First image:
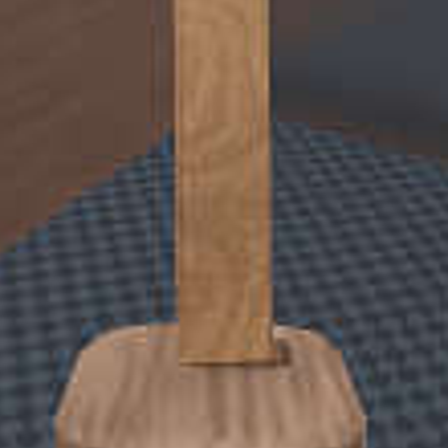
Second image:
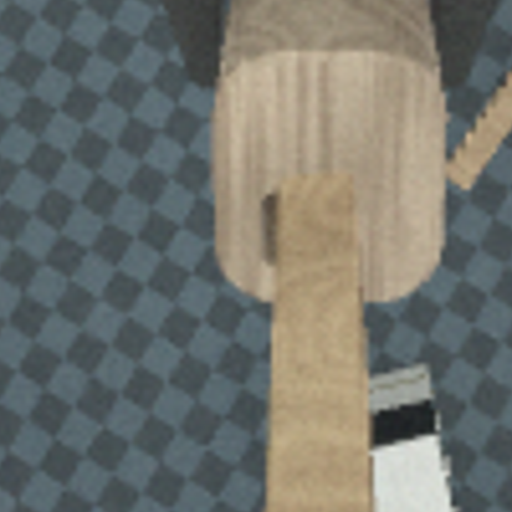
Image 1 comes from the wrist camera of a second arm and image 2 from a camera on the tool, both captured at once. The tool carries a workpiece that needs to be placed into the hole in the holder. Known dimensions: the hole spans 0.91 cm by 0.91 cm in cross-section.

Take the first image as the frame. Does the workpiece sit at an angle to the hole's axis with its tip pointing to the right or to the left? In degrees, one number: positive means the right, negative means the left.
0.6
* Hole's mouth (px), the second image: (303, 229)
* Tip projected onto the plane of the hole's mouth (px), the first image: (223, 365)

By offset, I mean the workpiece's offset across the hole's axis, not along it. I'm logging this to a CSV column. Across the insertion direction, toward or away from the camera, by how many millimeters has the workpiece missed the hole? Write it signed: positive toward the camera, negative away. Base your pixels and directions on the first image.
3.9
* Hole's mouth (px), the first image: (240, 352)
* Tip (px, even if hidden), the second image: (318, 204)
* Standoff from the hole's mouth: 0.12 cm
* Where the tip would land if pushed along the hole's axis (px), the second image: (318, 197)

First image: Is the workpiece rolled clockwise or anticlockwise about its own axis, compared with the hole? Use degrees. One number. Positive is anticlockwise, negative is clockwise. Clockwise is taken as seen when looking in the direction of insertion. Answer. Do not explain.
5.7
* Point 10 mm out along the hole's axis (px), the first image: (240, 243)
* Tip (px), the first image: (223, 352)
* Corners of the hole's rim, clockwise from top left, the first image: (193, 337), (285, 337), (293, 368), (191, 368)
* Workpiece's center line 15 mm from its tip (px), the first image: (221, 183)

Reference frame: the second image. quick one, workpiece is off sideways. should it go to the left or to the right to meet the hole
to the left

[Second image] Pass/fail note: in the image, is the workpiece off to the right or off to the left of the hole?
Off to the right
